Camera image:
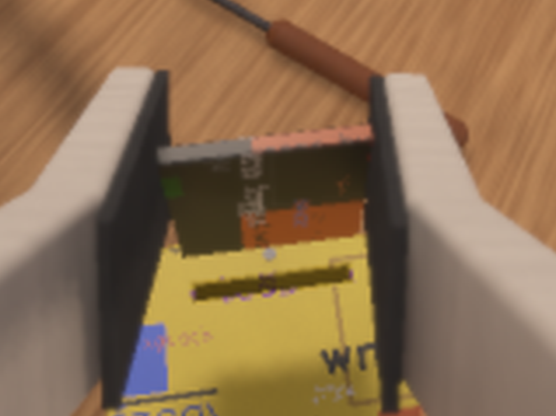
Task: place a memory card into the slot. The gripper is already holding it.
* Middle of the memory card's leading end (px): [270, 240]
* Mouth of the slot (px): [272, 282]
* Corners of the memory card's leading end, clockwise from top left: [181, 243], [356, 221], [358, 236], [182, 258]
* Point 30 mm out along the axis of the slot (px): [268, 213]
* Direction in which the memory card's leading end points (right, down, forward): [-0.03, 0.56, 0.83]
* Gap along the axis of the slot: 22.5 mm
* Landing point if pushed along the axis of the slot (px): [273, 289]
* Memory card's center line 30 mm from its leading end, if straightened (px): [266, 149]
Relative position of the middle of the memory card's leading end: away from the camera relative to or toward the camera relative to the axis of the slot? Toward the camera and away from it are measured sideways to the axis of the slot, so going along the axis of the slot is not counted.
Toward
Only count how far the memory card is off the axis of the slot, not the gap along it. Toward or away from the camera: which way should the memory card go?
Away from the camera
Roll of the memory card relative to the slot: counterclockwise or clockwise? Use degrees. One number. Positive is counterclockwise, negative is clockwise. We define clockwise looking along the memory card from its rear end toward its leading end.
0
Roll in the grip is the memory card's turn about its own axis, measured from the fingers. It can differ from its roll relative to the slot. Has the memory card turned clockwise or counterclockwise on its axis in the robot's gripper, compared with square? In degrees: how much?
Counterclockwise, 8°
